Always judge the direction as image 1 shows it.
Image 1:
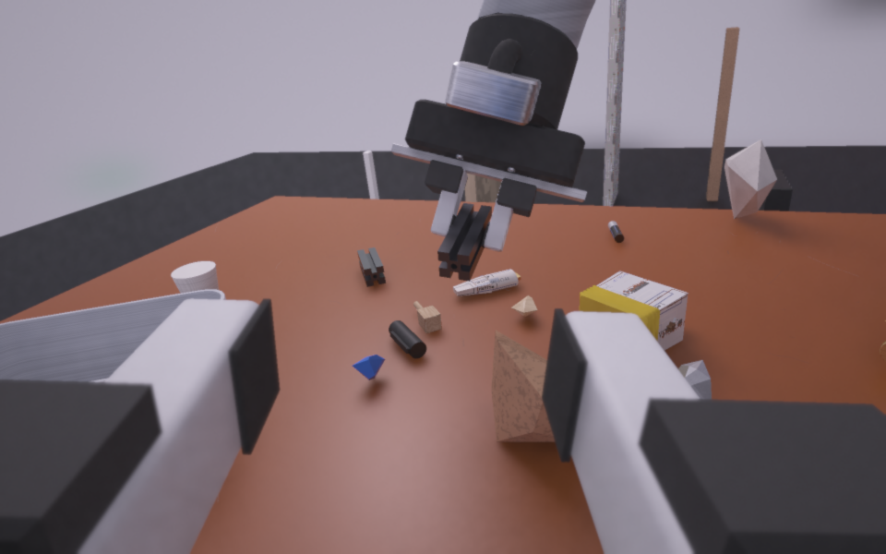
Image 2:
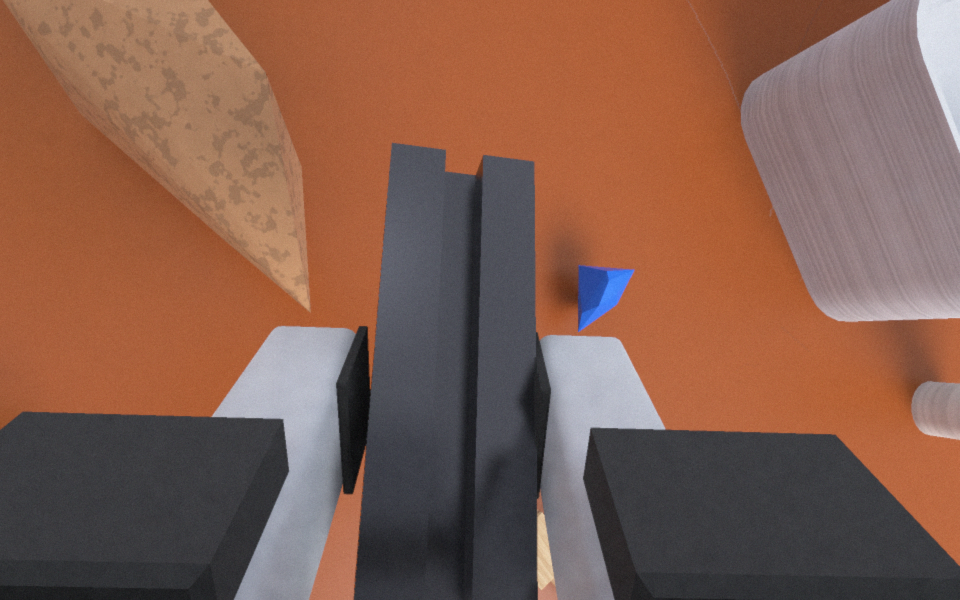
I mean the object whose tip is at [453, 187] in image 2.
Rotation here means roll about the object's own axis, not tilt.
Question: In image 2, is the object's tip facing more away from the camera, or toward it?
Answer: away
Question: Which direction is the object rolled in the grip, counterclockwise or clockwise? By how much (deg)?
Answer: 9.0° counterclockwise
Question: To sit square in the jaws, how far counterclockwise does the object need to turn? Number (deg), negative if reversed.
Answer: -9.0
